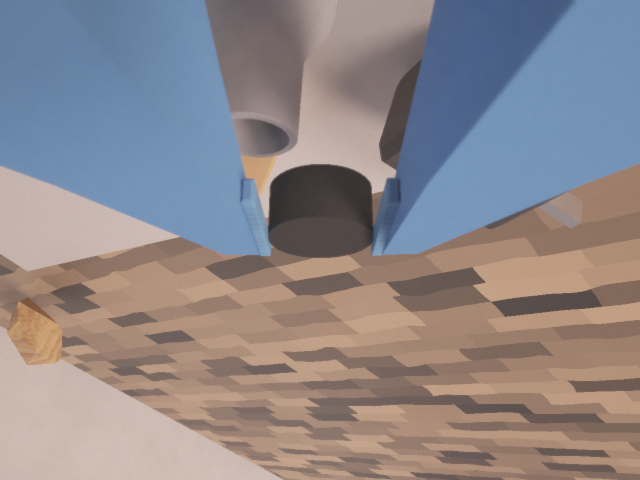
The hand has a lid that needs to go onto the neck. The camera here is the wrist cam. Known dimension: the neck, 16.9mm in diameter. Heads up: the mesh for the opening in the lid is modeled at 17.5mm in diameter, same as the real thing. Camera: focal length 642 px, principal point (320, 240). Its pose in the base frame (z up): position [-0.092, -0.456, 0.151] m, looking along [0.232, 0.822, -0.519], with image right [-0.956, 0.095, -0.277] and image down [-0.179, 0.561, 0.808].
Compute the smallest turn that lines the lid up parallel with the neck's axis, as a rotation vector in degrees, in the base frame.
[-3, 4, -2]
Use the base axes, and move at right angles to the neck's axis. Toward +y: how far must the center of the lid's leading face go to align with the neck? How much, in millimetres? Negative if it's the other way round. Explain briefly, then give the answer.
Move to the right ≈ -14.1 mm, along [-0.95, 0.19, -0.24]
Move further from the camera ≈ -15.3 mm, along [0.24, 0.95, -0.21]
y: -14.1 × 0.19 + -15.3 × 0.95 = -17.2 mm
Answer: -17.2
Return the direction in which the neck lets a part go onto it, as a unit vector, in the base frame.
[0.19, -0.26, -0.95]
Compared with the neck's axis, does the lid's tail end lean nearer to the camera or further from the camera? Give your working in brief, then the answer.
Leading end at (320, 188)
10 mm back along its center line: (320, 233)
If it were straight, that would be at (317, 234)
The difference has a component of 1.3 px nearer to the camera
At about 1.69 px/mm, that's 1.3 / 1.69 = 0.8 mm
Its tail end leans asin(0.8 / 10) = 5° that way, so its leading end points further from the camera
Answer: nearer
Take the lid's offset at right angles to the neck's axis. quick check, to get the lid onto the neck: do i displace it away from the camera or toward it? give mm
toward the camera, 15.3 mm
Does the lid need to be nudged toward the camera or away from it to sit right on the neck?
Toward it
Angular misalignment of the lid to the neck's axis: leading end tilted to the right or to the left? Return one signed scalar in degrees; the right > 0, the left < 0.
-3
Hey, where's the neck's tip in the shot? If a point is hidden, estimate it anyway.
(251, 137)
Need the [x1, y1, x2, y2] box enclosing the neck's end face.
[204, 113, 297, 158]
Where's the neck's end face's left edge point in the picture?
(204, 133)
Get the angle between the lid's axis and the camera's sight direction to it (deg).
62°
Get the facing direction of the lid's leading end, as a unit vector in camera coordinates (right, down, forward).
[0.00, -0.92, 0.39]
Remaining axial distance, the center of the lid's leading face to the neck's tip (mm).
2.2 mm
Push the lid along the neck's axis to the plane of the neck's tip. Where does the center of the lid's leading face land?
(321, 178)
